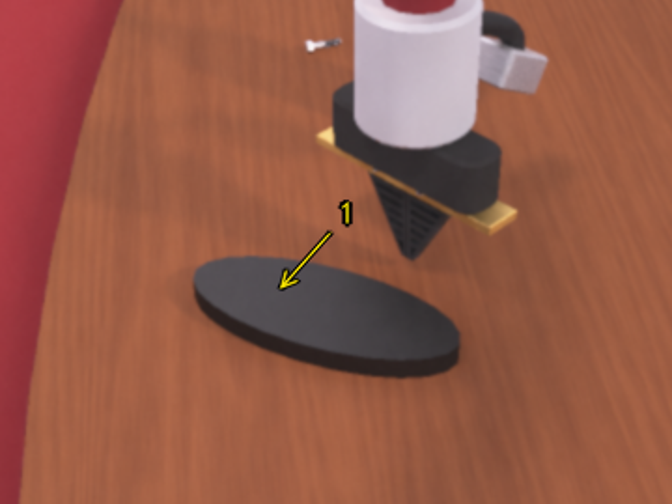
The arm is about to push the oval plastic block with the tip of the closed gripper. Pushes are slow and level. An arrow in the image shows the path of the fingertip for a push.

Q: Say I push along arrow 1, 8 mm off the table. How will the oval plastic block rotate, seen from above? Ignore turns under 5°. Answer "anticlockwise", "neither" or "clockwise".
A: anticlockwise
